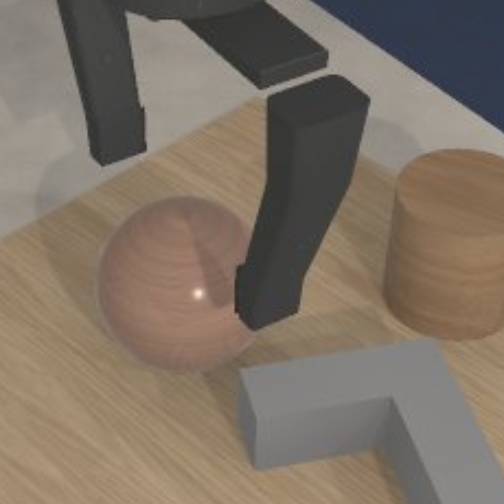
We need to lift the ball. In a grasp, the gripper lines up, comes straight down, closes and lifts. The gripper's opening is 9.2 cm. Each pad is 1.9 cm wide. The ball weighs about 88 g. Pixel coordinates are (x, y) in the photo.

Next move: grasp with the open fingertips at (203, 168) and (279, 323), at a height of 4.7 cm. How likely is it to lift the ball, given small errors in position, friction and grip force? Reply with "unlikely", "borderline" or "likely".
borderline
